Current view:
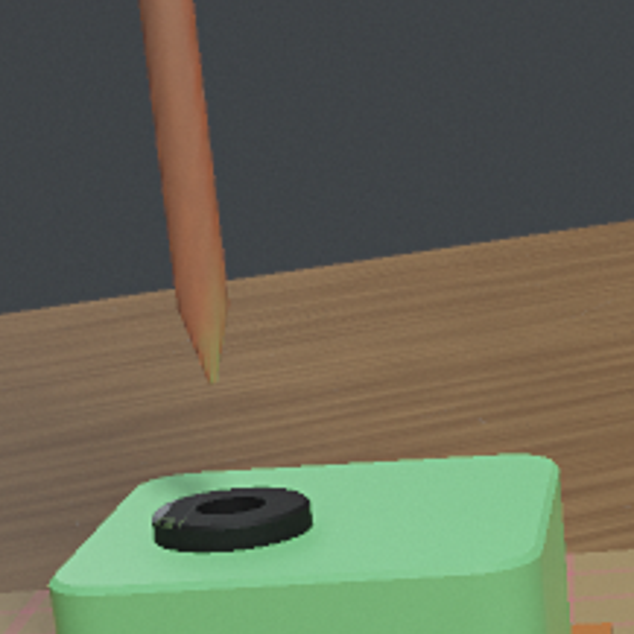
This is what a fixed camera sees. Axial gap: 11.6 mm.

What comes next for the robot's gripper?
Move the held piece 2.0 mm closer to the camera. Then guide it straight in.
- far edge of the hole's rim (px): [229, 497]
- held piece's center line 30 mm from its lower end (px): [172, 56]
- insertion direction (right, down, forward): [0.07, 0.95, 0.32]
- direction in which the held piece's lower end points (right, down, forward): [0.07, 0.95, 0.32]
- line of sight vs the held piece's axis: 80°
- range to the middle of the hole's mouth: 21.9 cm
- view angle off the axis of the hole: 77°
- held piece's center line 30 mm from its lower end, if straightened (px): [172, 56]
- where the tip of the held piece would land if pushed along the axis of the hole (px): [227, 501]
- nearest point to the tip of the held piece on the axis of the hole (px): [216, 386]
